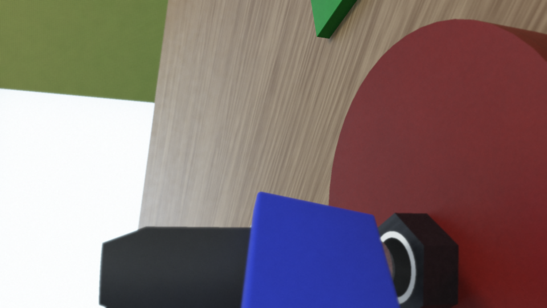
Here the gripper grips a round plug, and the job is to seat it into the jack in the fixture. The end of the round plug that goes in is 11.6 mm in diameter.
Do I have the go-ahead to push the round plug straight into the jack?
Yes. It's lined up and straight, so guide it straight in.
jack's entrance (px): (393, 267)
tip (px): (383, 267)
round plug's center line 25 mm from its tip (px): (266, 269)
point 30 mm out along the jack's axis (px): (253, 270)
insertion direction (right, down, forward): [0.94, 0.06, 0.35]
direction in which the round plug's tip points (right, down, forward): [0.94, 0.06, 0.34]
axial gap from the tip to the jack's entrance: 2.4 mm
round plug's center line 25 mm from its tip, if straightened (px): (266, 270)
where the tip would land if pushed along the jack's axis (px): (393, 266)
